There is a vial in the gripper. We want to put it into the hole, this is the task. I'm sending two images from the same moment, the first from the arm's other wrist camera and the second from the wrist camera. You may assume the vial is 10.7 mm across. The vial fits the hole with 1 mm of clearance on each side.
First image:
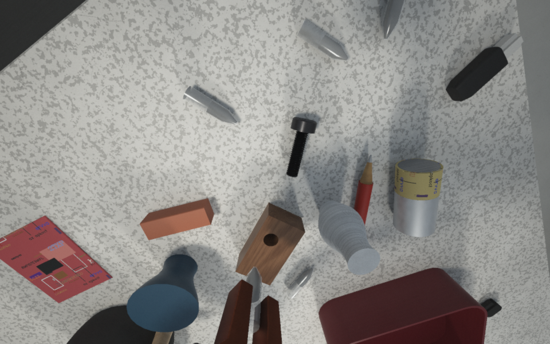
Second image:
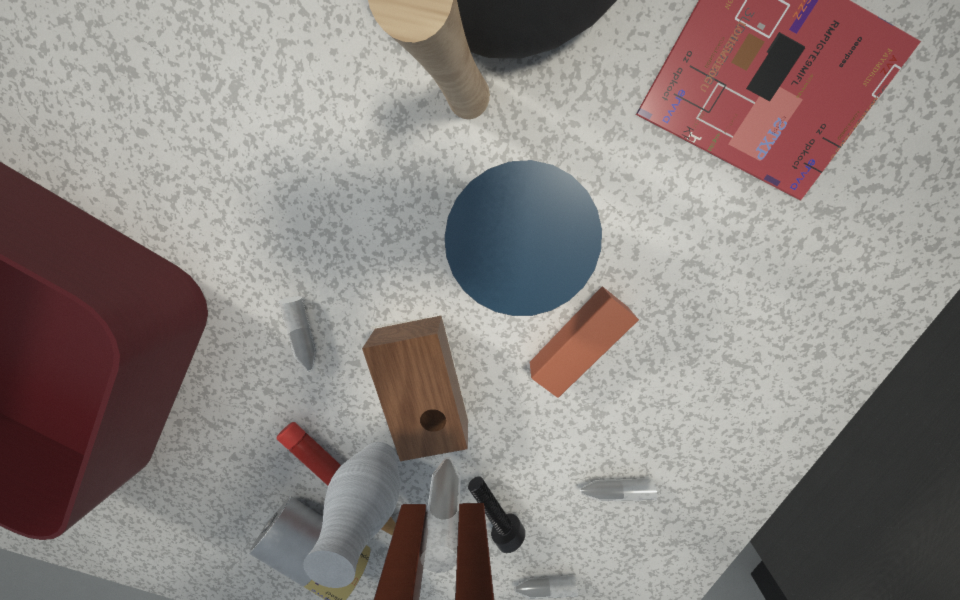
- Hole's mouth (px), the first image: [270, 240]
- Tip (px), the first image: [254, 267]
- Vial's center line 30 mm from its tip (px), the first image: [250, 308]
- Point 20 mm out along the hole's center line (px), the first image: [270, 256]
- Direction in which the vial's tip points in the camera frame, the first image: [-0.02, -0.31, 0.95]
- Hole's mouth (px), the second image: [433, 420]
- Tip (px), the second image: [447, 459]
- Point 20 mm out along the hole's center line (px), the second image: [428, 449]
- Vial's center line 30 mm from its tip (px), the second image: [441, 528]
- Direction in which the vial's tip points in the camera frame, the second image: [-0.02, -0.31, 0.95]
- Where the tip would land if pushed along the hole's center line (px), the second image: [452, 409]
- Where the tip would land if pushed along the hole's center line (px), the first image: [257, 238]

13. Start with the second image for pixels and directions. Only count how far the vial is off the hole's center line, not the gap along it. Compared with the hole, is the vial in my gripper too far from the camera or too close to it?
It's too close to the camera.

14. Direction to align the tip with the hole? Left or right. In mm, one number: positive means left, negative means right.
8.5

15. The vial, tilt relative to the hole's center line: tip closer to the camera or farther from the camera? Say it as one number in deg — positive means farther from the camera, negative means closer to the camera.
0.0
